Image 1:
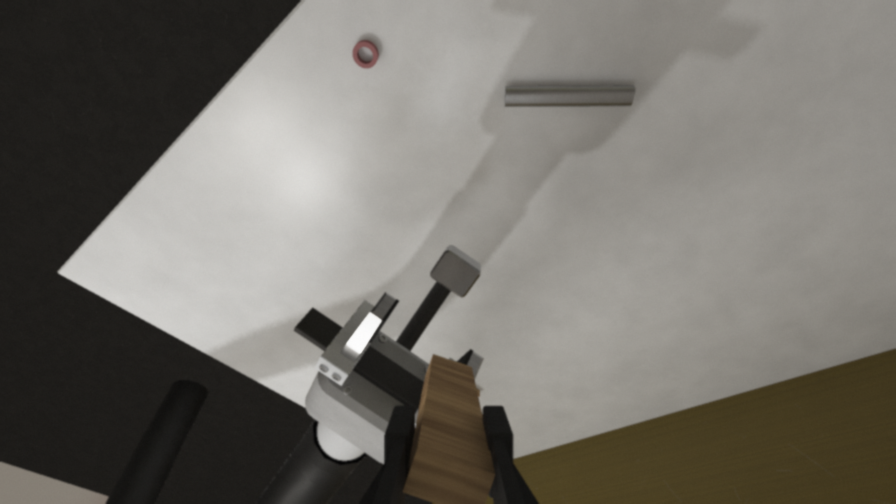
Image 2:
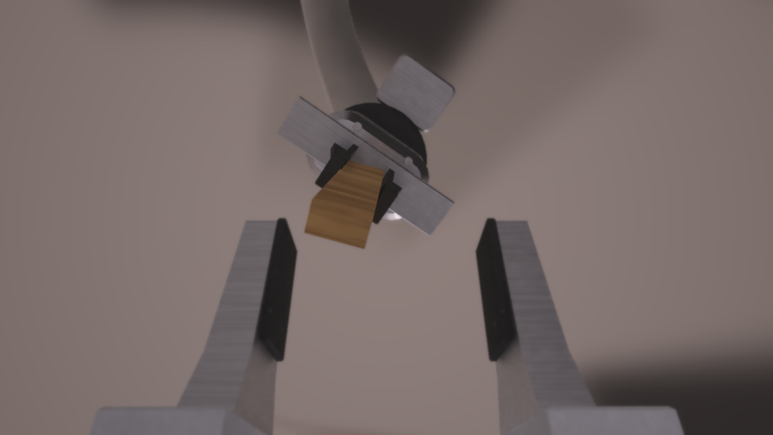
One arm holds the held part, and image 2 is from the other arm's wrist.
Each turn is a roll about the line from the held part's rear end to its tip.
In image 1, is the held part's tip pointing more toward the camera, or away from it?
away

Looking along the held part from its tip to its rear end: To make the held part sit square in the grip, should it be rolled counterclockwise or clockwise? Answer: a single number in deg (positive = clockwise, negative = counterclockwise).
19

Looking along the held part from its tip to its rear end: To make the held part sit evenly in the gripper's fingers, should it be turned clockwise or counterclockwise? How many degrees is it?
19 degrees clockwise

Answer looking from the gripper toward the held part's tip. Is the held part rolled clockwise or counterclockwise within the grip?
clockwise

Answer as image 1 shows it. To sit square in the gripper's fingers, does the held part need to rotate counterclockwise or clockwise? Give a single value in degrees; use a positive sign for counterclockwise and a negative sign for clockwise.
19
